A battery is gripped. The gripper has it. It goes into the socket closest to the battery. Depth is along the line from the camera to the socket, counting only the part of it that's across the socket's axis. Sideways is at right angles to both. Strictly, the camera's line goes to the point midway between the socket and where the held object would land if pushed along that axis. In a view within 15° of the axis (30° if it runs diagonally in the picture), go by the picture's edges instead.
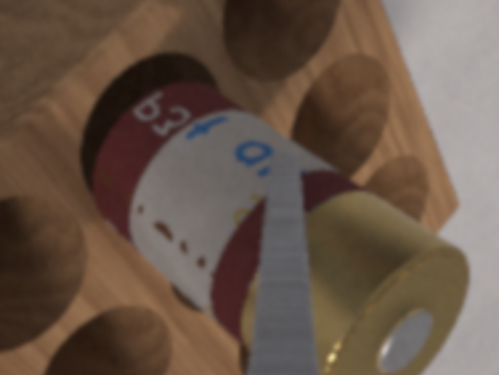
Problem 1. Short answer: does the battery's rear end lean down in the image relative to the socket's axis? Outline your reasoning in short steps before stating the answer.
Tip at [164, 159]
50 mm back along its center line: [351, 302]
If it were straight, that would be at [358, 275]
The difference has a component of 27.1 px down in the image
At about 6.28 px/mm, that's 27.1 / 6.28 = 4.3 mm
Its rear end leans asin(4.3 / 50) = 5° that way, so its tip points up in the image
So: Yes

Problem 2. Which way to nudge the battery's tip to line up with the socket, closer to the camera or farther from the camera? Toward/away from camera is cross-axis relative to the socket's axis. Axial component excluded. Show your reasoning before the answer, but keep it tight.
Tip at [164, 159], socket at [154, 135]
Gap along the axis ≈ 2.7 mm
Pushed straight in, it lands at [156, 154]
Its miss has a component of 11.3 px farther from the camera
Scale that way ≈ 3.76 px/mm
Offset = 11.3 / 3.76 = 3.0 mm
So: Closer

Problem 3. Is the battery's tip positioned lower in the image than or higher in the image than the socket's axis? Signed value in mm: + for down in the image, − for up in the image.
+2.8
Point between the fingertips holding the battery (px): [284, 248]
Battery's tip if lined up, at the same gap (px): [163, 140]
